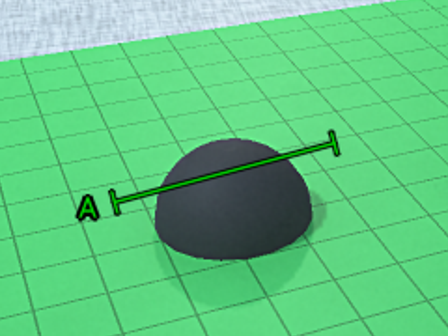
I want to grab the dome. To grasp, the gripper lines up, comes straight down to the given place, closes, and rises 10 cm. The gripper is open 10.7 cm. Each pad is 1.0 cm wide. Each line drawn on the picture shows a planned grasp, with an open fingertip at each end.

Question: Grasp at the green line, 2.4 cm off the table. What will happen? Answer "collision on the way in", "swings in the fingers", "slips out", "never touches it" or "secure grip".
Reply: slips out
